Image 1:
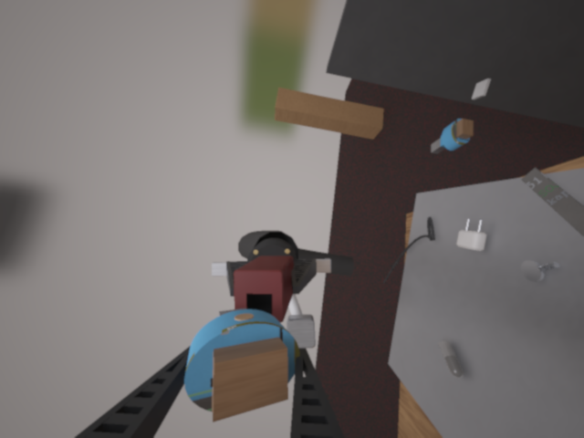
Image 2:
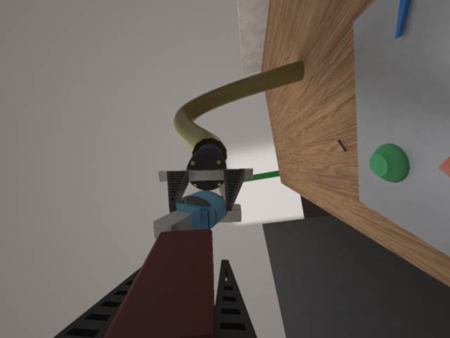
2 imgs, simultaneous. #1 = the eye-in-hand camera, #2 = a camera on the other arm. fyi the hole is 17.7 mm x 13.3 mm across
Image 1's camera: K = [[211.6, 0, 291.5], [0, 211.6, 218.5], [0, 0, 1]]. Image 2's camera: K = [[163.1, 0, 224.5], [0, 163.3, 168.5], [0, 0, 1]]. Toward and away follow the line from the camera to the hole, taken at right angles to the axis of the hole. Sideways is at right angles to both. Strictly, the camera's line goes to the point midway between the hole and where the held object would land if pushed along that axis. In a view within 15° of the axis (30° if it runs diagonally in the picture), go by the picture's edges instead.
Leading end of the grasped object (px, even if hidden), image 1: (232, 319)
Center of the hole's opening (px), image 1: (259, 303)
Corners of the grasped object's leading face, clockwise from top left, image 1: (219, 311), (244, 308), (244, 326), (219, 330)
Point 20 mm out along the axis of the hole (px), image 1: (249, 317)
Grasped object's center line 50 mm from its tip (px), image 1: (244, 355)
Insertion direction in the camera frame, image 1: [0.13, 0.01, 0.99]
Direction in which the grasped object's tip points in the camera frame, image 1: [-0.36, 0.12, 0.92]
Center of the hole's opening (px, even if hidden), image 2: (188, 246)
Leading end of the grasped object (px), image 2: (162, 232)
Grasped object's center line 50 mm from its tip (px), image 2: (202, 208)
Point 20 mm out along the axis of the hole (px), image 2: (191, 229)
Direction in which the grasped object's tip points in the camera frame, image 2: [-0.41, 0.09, -0.91]
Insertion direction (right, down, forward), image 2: [0.08, 0.19, -0.98]
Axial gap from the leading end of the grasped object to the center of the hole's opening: 5 mm
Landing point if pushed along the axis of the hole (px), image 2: (160, 236)
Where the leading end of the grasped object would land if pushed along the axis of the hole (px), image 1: (235, 316)
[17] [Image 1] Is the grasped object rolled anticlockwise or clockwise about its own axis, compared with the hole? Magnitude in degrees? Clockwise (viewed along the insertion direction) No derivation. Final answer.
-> Clockwise, 1 degree
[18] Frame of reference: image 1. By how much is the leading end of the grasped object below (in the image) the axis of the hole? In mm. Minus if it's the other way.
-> 9
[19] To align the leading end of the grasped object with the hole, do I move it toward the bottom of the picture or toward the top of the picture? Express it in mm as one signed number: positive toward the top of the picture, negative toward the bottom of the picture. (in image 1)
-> 9
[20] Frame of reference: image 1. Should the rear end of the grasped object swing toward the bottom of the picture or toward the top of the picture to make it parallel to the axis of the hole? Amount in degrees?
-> Down, 6 degrees
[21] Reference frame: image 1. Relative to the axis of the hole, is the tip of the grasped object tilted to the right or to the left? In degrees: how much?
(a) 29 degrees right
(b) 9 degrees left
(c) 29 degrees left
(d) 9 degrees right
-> c
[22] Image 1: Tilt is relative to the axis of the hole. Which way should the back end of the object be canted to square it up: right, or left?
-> It should be canted left.
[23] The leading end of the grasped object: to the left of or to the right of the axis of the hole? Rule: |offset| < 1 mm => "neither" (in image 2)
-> Left
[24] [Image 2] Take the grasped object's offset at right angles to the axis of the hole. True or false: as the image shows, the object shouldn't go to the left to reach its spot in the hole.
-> True
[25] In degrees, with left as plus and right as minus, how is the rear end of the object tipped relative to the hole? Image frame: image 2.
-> -29°
